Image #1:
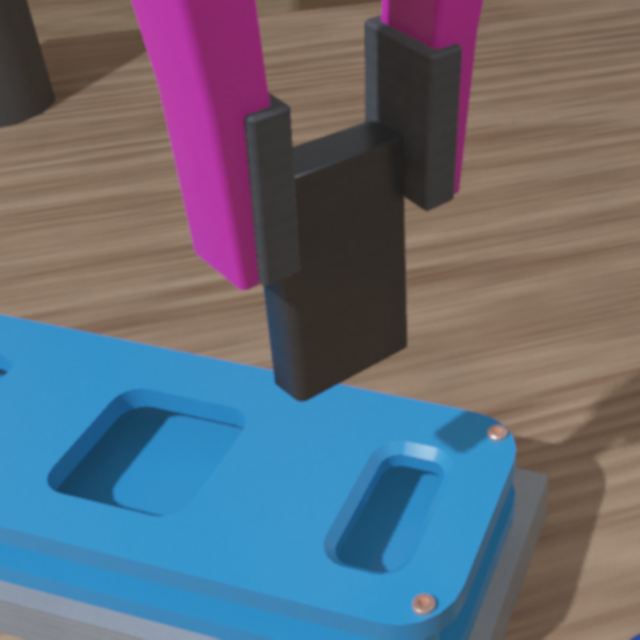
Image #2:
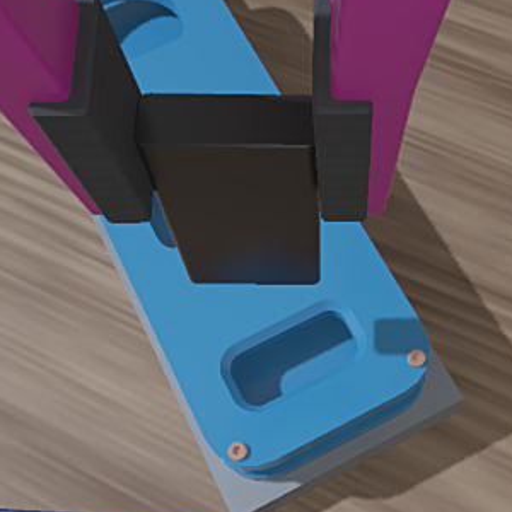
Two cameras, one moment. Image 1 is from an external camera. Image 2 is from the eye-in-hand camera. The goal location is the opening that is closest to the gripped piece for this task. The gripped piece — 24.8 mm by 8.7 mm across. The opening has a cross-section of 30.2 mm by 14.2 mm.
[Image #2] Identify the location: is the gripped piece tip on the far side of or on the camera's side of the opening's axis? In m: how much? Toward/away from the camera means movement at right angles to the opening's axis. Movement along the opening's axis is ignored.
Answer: 0.0062 m to the far side
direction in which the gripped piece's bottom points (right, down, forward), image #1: [-0.05, 0.82, 0.57]
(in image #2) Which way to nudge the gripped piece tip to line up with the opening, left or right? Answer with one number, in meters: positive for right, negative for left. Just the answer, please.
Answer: 0.0015
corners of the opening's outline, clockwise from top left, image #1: (386, 444), (449, 457), (396, 570), (326, 553)
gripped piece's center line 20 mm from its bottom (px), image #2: (244, 207)
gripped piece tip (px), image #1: (343, 363)
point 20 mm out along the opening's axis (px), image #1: (383, 432)
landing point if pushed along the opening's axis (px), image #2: (279, 332)
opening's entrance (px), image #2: (293, 354)
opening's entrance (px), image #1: (391, 503)
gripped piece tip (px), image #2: (255, 264)
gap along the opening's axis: 0.0358 m
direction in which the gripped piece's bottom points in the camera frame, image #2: [-0.02, 0.34, 0.94]
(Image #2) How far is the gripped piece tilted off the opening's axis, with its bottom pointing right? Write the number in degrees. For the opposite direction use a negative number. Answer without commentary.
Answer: -4
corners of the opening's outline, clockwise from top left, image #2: (222, 358), (336, 301), (364, 350), (248, 410)
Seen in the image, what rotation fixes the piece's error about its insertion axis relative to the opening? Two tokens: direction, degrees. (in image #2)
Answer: anticlockwise 28
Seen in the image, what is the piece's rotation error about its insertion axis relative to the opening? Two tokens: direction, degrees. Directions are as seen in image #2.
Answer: clockwise 28
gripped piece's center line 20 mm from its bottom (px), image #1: (336, 269)
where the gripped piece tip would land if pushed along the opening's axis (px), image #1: (360, 498)
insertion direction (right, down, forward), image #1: [-0.02, 0.79, 0.61]
